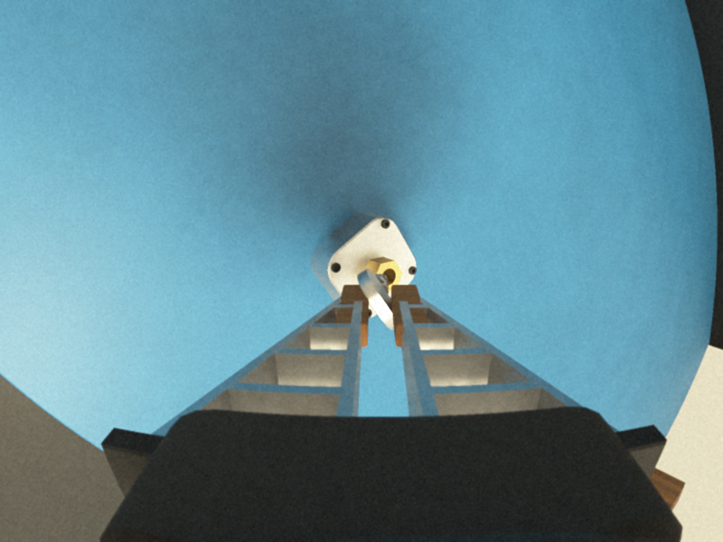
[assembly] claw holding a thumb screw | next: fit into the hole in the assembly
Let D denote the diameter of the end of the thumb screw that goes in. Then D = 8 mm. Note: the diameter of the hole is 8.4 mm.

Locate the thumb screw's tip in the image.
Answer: (379, 281)
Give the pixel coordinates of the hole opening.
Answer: (388, 276)
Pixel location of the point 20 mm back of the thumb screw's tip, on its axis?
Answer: (379, 296)
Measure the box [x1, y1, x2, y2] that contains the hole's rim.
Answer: [381, 268, 396, 285]
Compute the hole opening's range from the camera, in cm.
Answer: 19.3 cm
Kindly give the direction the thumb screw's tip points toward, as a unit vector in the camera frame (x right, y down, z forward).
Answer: [0.01, -0.28, 0.96]
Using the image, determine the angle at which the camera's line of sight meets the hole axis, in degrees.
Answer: 38
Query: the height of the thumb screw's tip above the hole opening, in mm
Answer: 5.5
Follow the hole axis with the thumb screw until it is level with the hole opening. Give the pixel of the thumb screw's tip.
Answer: (372, 278)
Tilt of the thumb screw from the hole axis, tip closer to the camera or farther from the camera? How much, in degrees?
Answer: 29° farther
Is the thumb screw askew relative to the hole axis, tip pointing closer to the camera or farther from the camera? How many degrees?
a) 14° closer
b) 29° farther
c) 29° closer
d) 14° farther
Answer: b
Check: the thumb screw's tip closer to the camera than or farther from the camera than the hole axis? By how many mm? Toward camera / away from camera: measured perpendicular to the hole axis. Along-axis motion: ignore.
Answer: 8.2 mm closer
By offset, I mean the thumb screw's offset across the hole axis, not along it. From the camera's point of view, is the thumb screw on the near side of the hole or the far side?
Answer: The near side.
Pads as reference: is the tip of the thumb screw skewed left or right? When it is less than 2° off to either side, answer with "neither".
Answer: neither
